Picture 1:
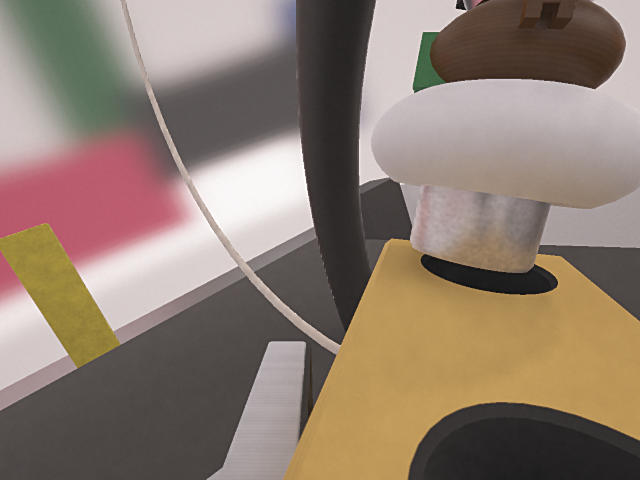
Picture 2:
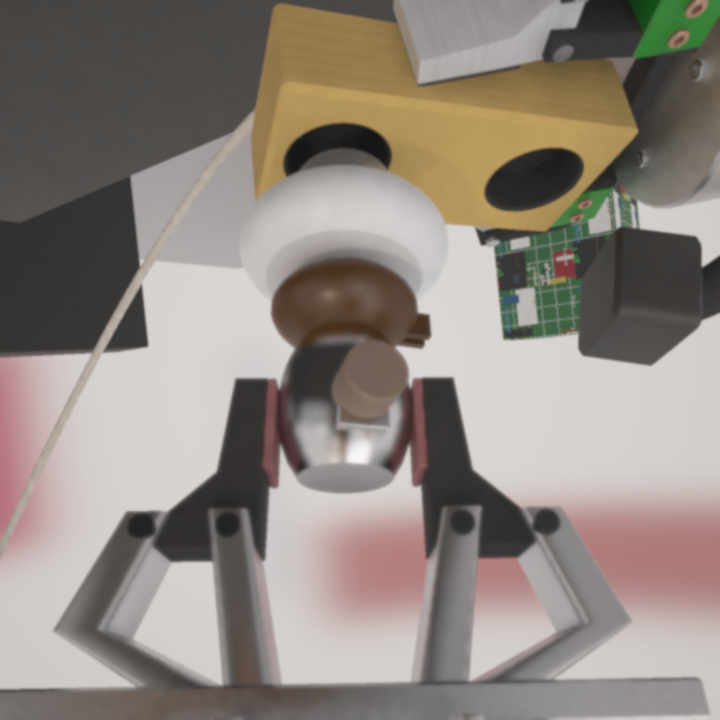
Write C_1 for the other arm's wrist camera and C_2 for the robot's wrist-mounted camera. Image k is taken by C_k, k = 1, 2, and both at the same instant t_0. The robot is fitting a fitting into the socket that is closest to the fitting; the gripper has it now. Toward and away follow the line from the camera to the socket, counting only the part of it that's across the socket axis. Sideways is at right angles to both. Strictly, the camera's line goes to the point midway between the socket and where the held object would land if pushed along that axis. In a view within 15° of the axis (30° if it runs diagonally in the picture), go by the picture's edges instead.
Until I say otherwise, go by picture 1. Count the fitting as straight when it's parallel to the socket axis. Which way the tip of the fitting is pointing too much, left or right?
It points too much to the left.
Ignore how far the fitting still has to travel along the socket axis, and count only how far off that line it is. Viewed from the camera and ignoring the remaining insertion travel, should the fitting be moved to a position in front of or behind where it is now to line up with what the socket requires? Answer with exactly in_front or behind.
behind
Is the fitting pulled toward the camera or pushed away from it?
pulled
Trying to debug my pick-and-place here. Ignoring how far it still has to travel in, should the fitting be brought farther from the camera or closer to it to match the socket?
Farther
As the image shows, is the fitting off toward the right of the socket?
No
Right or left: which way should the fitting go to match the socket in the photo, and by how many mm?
Right, 3.8 mm
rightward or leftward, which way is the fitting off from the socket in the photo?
leftward
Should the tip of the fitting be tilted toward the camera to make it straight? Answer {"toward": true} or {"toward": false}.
{"toward": false}
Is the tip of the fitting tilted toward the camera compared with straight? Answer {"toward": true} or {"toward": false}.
{"toward": true}
